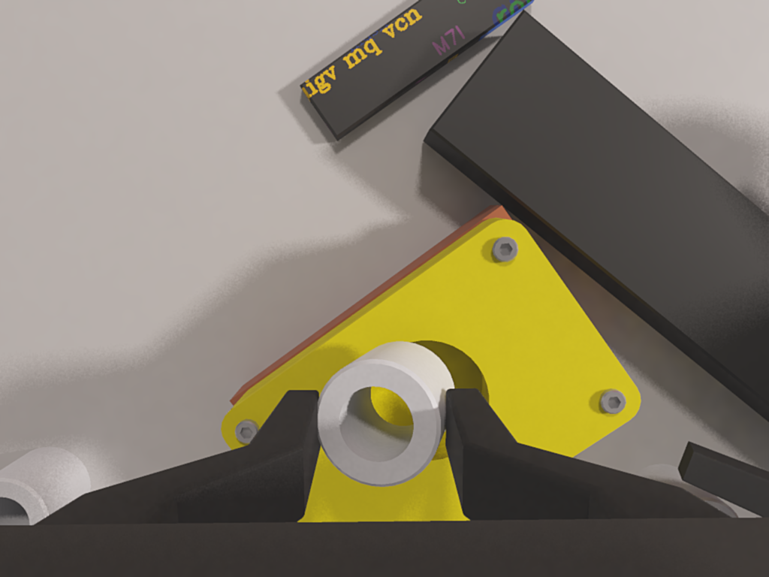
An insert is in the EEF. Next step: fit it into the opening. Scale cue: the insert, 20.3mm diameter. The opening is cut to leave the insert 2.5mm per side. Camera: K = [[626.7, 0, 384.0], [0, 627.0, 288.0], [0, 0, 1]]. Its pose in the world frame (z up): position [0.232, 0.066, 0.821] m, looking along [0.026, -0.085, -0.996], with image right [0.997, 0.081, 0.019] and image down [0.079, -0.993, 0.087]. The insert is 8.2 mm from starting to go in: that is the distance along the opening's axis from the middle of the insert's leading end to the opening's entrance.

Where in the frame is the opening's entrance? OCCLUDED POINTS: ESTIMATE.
(426, 401)

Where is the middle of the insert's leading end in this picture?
(401, 394)

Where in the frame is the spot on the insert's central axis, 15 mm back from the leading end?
(384, 414)

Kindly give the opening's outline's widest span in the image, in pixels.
125

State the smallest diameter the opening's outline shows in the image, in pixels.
119

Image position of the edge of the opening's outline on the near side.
(426, 340)

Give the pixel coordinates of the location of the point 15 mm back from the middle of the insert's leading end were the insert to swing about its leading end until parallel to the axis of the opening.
(399, 422)

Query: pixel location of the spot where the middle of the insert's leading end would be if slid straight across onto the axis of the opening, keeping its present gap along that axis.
(427, 414)

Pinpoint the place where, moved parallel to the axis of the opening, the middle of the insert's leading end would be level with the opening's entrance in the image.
(402, 382)

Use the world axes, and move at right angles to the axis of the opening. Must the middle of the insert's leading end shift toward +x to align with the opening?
yes

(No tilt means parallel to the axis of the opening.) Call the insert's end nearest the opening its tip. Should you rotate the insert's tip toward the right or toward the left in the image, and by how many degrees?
Toward the left, 9.7°

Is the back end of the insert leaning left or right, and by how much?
Left, 9.7°

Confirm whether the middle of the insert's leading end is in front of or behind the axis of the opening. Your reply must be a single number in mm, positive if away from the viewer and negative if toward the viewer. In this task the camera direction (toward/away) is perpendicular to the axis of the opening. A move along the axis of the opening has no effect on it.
-3.9

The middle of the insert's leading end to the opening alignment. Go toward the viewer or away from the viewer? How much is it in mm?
3.9 mm away

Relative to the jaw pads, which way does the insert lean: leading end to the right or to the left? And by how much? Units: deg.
12.8 deg right

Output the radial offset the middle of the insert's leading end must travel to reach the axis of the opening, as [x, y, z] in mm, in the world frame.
[5.2, -3.4, 0.1]

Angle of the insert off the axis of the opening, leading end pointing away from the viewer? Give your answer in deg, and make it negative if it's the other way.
4.7

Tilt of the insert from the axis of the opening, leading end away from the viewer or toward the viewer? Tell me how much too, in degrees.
4.7 deg away

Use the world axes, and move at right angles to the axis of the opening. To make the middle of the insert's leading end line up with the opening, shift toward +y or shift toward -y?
-y

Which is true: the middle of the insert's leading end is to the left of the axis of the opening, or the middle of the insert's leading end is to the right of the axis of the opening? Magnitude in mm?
4.9 mm left

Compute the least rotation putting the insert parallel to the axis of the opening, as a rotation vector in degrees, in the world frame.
[4, 10, 1]

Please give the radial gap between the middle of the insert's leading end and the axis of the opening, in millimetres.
6.3

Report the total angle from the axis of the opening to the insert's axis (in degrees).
10.8
